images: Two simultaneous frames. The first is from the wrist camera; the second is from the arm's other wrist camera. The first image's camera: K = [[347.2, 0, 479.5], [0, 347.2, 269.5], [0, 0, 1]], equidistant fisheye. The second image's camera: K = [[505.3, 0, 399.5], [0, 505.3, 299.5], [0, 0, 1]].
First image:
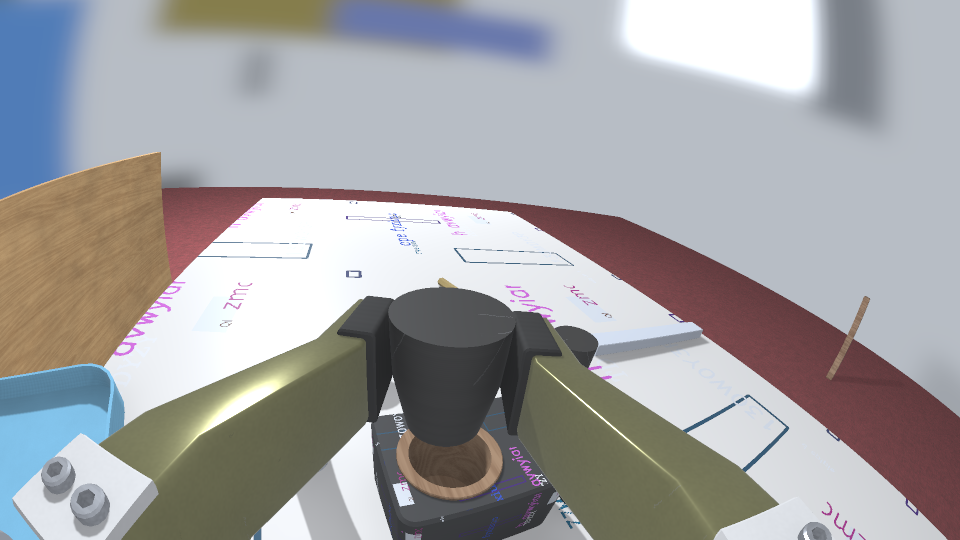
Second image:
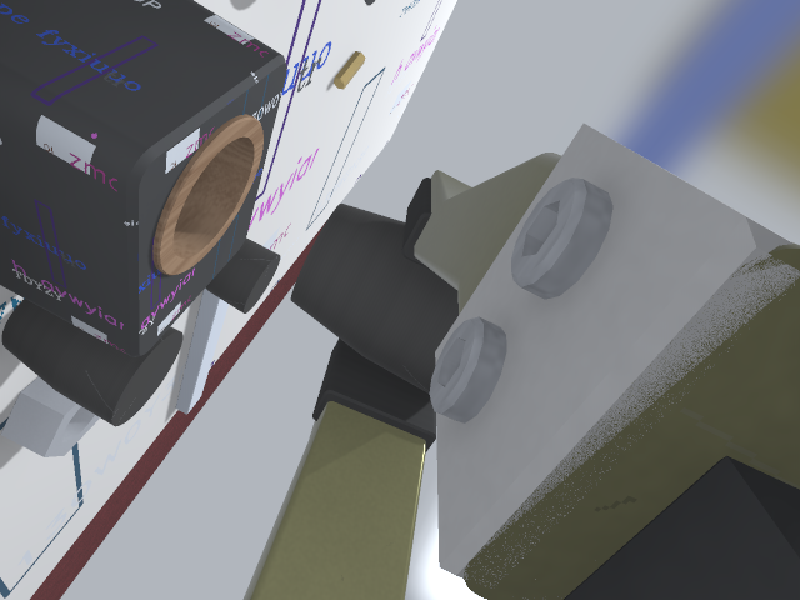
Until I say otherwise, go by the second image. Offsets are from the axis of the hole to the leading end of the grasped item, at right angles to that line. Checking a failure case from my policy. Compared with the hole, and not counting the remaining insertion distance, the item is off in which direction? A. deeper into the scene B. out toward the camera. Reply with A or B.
B
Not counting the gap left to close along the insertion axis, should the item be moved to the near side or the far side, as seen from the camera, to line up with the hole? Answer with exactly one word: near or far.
far
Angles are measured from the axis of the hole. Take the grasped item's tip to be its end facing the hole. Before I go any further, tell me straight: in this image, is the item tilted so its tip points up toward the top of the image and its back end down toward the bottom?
No
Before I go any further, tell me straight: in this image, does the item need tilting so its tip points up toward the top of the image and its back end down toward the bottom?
Yes
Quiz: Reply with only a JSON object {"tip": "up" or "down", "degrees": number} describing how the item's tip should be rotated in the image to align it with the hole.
{"tip": "up", "degrees": 3}
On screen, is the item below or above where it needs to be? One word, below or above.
above
